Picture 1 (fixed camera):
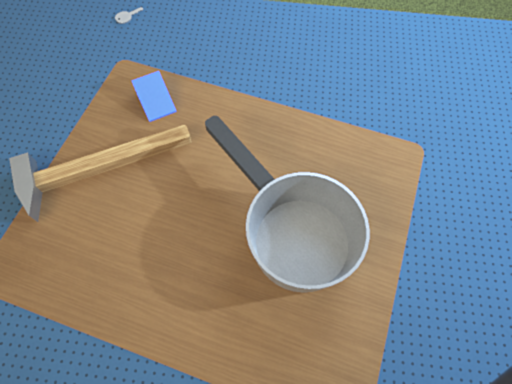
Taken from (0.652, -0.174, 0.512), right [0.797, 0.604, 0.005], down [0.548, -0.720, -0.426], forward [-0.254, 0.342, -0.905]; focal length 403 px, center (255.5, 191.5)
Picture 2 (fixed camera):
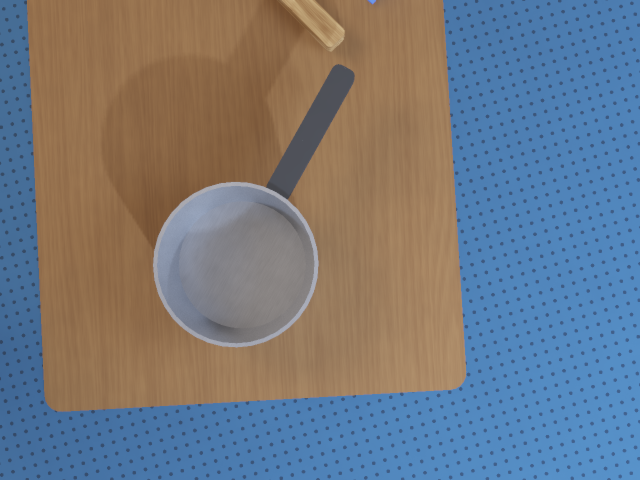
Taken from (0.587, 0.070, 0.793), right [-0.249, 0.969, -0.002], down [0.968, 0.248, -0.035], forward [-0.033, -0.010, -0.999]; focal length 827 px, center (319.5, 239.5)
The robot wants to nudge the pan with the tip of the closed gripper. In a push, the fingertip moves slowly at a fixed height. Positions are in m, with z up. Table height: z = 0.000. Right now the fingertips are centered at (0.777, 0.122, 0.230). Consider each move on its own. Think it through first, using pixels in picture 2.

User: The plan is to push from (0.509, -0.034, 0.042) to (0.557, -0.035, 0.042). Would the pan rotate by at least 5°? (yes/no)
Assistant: Center of mass: (244, 257)
Path: (231, 157) to (217, 207)
Looking along the push, its line passes 0.034 m right of the center of mass.
Pushing on the right turns it counterclockwise.
Answer: yes

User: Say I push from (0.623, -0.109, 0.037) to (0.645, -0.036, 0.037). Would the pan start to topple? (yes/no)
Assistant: Center of mass: (244, 257)
Path: (122, 258) to (193, 301)
The push is 0.037 m up, and the edge of the base is 0.059 m past the center of mass.
Tipping takes table friction over about 1.6, and most tables have less.
Answer: no
